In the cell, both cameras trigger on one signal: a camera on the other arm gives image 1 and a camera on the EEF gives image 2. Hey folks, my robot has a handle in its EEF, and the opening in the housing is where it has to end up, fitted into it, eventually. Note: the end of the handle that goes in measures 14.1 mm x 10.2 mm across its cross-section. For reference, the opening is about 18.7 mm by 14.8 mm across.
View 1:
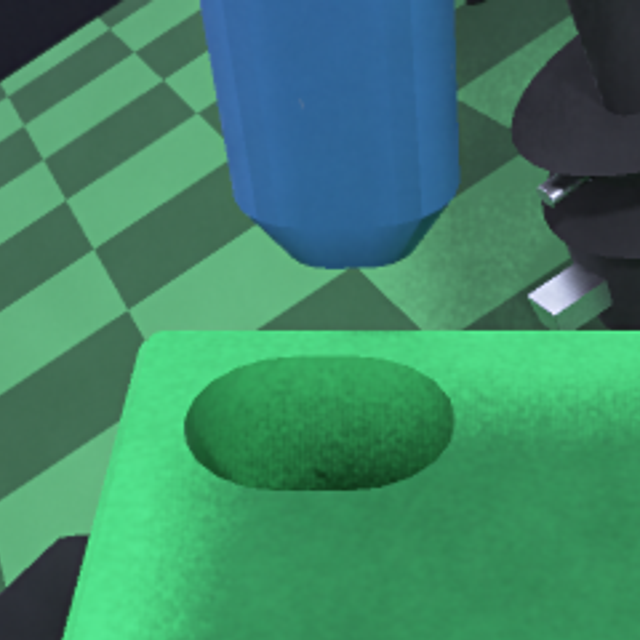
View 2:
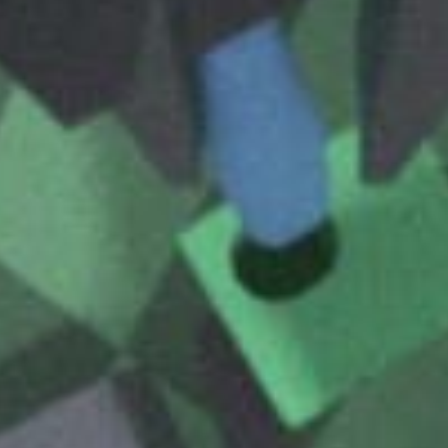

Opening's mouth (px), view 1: (319, 419)
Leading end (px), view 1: (352, 242)
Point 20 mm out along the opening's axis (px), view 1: (297, 139)
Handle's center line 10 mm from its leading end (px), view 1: (336, 88)
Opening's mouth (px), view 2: (284, 250)
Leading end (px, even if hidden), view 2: (285, 208)
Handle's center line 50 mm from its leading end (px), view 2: (269, 152)
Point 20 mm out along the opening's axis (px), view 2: (285, 233)
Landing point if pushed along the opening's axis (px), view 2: (285, 219)
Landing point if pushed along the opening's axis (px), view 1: (359, 383)

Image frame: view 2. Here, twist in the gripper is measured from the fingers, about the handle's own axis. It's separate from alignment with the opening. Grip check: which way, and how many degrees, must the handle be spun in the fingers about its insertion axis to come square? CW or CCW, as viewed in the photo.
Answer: CW 27°

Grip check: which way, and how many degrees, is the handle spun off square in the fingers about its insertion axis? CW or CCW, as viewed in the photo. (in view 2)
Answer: CCW 27°

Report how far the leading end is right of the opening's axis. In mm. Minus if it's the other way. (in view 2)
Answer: +0.1

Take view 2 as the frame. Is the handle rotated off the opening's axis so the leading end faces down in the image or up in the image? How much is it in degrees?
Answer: Up, 1°

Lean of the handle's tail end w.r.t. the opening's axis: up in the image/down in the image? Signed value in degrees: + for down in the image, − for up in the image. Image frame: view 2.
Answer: +1

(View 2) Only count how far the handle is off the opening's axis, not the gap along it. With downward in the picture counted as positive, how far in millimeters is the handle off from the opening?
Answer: -4.9 mm

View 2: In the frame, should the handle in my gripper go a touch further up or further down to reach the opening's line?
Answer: down

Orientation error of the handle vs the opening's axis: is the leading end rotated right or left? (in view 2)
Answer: Right

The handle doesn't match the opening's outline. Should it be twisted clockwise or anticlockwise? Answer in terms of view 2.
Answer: anticlockwise

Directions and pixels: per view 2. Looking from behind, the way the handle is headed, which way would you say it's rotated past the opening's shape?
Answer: Clockwise.
